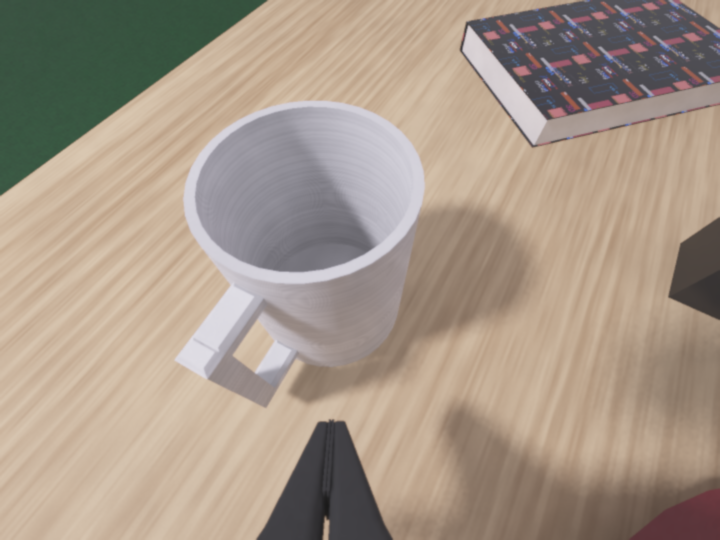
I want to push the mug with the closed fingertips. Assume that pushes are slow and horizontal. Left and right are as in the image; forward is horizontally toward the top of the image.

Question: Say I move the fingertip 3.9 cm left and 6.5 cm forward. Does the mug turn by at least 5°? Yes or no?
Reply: Yes

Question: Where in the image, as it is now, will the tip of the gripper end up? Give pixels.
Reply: (240, 255)

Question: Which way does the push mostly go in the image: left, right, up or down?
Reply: up
